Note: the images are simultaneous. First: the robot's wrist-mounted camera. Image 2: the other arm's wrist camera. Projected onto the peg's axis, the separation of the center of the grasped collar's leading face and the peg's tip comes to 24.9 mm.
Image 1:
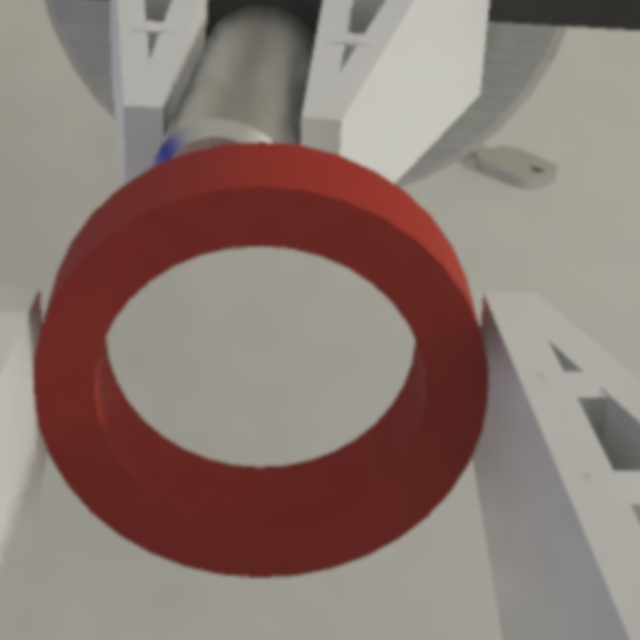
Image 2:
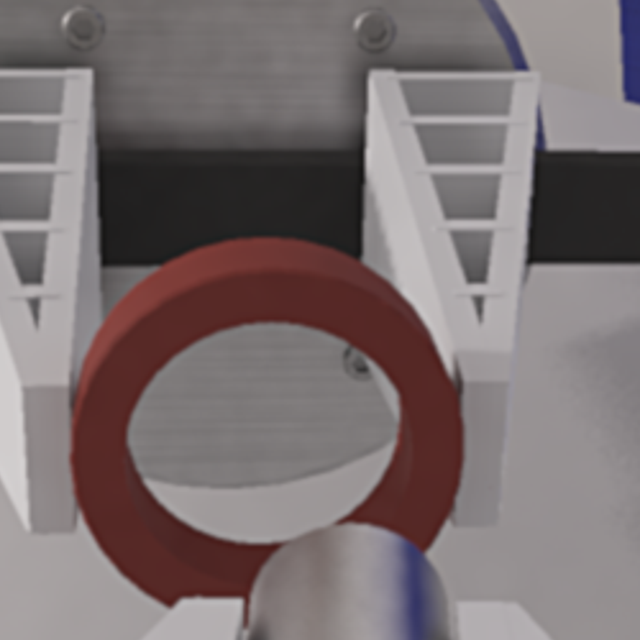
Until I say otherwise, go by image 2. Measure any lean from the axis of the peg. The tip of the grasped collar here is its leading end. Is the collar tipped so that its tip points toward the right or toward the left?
Its tip points toward the right.
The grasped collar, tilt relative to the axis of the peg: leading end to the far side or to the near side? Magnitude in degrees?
far side, 1 degree
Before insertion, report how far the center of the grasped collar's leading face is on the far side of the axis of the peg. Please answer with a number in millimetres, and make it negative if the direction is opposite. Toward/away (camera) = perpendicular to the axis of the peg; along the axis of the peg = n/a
0
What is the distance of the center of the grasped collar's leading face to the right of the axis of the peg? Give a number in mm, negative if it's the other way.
-7
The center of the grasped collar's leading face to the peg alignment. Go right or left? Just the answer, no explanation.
right
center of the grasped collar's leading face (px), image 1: (260, 337)
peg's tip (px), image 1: (219, 192)
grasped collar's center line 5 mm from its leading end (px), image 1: (260, 371)
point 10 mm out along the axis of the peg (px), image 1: (203, 241)
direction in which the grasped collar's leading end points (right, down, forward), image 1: [0.02, -0.42, 0.91]
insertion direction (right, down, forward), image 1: [0.13, -0.43, 0.89]
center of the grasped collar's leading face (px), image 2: (269, 459)
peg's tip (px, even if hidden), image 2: (349, 605)
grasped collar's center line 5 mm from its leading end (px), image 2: (265, 435)
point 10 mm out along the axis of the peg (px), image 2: (349, 540)
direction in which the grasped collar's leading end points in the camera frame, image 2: [0.08, 0.44, -0.89]
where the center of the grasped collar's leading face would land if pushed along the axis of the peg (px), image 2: (251, 604)
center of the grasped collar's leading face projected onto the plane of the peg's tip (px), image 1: (291, 198)
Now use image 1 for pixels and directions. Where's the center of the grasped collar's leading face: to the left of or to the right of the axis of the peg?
right
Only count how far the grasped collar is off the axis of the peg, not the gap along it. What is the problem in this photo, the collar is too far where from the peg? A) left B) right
B
